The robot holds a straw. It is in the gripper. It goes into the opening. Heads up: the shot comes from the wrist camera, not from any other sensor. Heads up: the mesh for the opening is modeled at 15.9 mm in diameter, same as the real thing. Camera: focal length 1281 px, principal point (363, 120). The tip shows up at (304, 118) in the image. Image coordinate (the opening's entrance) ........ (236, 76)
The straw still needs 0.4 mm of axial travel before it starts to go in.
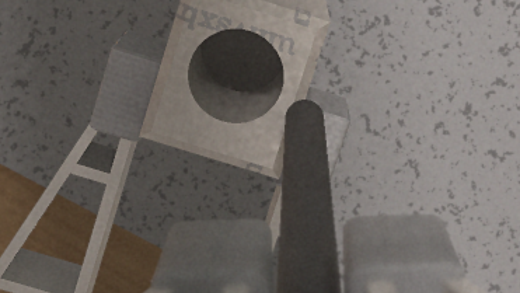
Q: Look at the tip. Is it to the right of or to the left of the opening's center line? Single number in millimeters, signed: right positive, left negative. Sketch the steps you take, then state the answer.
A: Tip at (304, 118), opening at (236, 76)
Gap along the axis ≈ 0.4 mm
Pushed straight in, it lands at (304, 118)
Its miss has a component of 67.9 px right
Scale that way ≈ 6.02 px/mm
Offset = 67.9 / 6.02 = 11.3 mm
Answer: 11.3

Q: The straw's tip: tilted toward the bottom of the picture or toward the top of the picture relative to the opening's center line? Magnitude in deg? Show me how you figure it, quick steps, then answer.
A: Tip at (304, 118)
50 mm back along its center line: (306, 195)
If it were straight, that would be at (306, 194)
The difference has a component of 1.0 px toward the bottom of the picture
At about 7.53 px/mm, that's 1.0 / 7.53 = 0.1 mm
Its tail end leans asin(0.1 / 50) = 0° that way
Answer: 0°

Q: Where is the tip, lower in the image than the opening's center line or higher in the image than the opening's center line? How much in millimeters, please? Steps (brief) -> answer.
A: Tip at (304, 118), opening at (236, 76)
Gap along the axis ≈ 0.4 mm
Pushed straight in, it lands at (304, 118)
Its miss has a component of 42.5 px toward the bottom of the picture
Scale that way ≈ 5.91 px/mm
Offset = 42.5 / 5.91 = 7.2 mm
Answer: Lower, 7.2 mm

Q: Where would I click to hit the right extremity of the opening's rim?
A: (284, 75)

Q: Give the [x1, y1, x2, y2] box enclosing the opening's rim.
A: [188, 28, 283, 123]

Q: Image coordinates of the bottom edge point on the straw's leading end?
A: (304, 137)

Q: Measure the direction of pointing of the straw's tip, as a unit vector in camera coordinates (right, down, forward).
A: [-0.05, -0.20, 0.98]

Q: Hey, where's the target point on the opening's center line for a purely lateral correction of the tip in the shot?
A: (235, 76)

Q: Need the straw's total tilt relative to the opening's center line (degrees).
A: 0°
